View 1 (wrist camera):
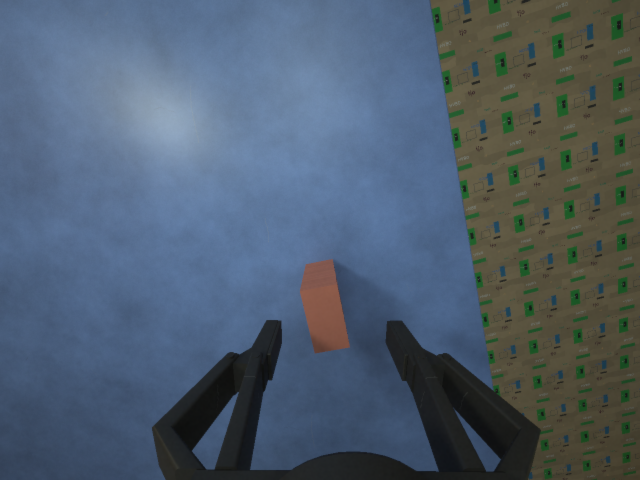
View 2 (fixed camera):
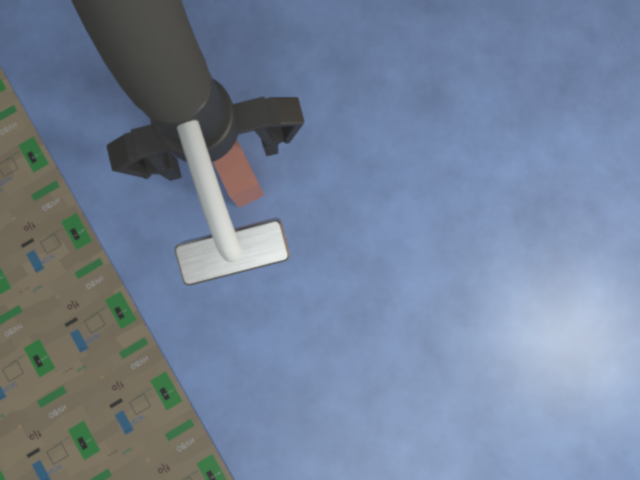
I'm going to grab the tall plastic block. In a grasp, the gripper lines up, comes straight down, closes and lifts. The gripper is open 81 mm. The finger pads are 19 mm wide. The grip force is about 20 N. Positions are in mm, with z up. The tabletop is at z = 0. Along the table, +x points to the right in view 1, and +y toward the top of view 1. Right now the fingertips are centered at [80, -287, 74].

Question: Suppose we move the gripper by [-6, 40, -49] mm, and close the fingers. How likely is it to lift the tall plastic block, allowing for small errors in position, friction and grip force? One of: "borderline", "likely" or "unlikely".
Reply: borderline
